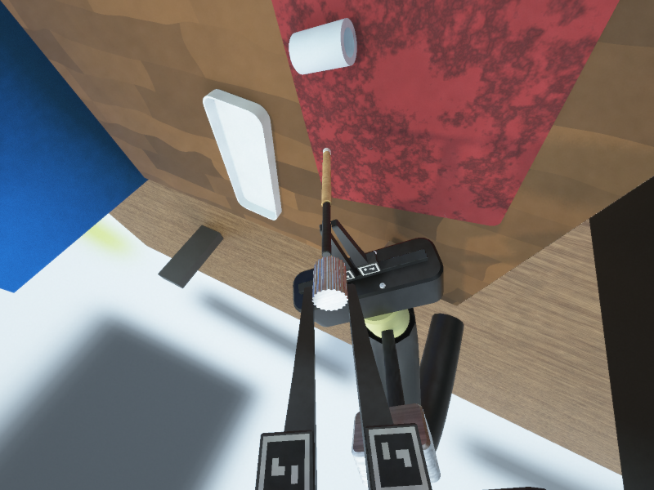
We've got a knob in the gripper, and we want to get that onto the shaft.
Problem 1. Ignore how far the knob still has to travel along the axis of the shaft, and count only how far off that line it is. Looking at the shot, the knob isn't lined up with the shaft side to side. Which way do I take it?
Left

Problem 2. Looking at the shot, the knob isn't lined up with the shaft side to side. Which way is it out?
Right

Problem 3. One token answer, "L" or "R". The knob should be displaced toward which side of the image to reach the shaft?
L
